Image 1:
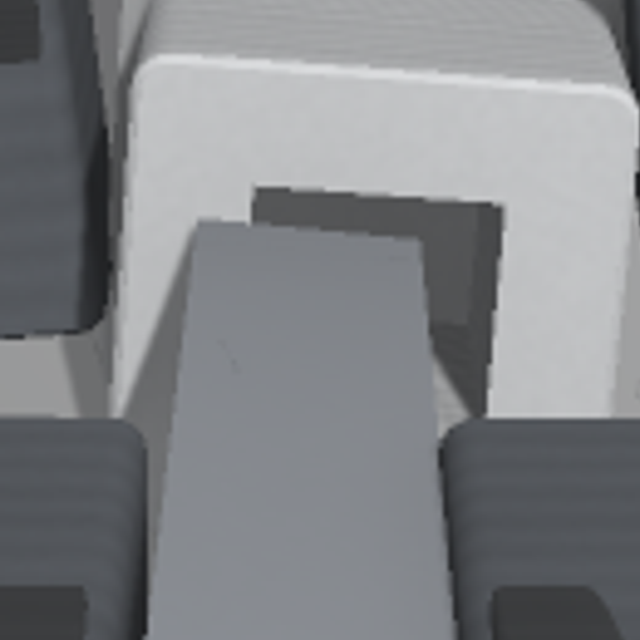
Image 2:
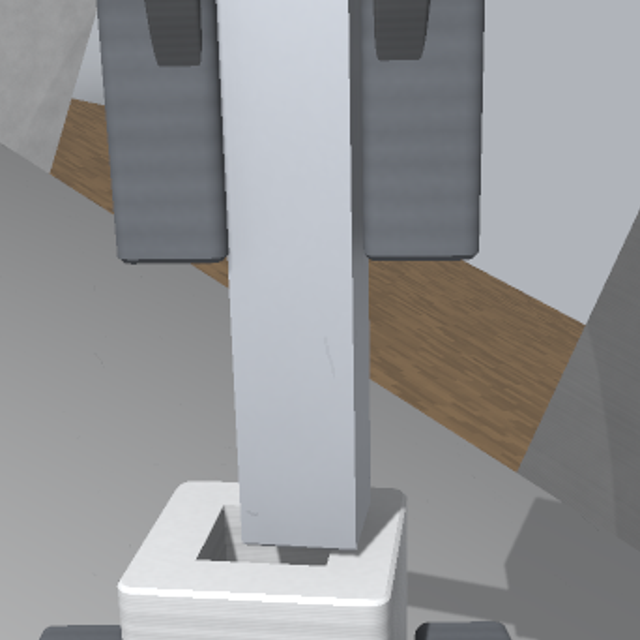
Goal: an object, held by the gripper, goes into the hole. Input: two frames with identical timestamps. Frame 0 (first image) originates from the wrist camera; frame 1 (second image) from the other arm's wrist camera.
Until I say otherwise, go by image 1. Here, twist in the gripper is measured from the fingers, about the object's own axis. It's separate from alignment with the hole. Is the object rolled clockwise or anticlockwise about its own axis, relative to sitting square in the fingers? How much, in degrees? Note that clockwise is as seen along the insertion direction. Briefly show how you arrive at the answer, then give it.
Across its tip, its midline runs from (187, 320) to (407, 342)
Square in the fingers, that would run from (186, 331) to (407, 332)
So it's rolled about 6° clockwise
Answer: Clockwise, 6°
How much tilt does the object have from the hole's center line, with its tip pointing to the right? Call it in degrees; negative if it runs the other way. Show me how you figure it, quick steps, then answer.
Tip at (297, 331)
30 mm back along its center line: (291, 612)
If it were straight, that would be at (291, 612)
The difference has a component of 0.0 px to the left
At about 27.09 px/mm, that's 0.0 / 27.09 = 0.0 mm
Its back end leans asin(0.0 / 30) = 0° that way
Answer: 0
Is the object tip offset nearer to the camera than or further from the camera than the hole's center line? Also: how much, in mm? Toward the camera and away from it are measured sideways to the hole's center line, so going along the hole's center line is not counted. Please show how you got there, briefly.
Image 1: tip at (297, 331), hole at (369, 314)
Image 2: tip at (308, 524), hole at (272, 533)
Let g be the gap along the axis, d the offset away from image 1's camera, and s the offset to the right in image 1
s ≈ -3.4 mm
In image 1 it looks 0.6 mm out along the axis: 0.34 g + 0.94 d + 0.03 s = 0.6
In image 2 it looks 0.7 mm out along the axis: 0.9 g + 0.43 d + 0.04 s = 0.7
Solving: g = 0.7 mm, d = 0.5 mm
Answer: Further, 0.5 mm
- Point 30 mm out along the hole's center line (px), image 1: (382, 589)
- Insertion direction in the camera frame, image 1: [-0.01, -0.21, 0.98]
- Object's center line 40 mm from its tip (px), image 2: (295, 75)
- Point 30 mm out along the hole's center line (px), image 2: (258, 209)
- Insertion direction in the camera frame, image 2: [0.03, 0.94, 0.34]
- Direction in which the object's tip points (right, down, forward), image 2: [0.03, 0.94, 0.34]
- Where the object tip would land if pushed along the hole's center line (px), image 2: (308, 531)
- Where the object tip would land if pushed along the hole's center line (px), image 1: (297, 326)
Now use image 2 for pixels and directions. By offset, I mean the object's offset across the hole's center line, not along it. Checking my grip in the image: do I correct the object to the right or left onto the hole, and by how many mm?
Left, 3.4 mm
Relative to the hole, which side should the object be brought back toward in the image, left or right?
Left
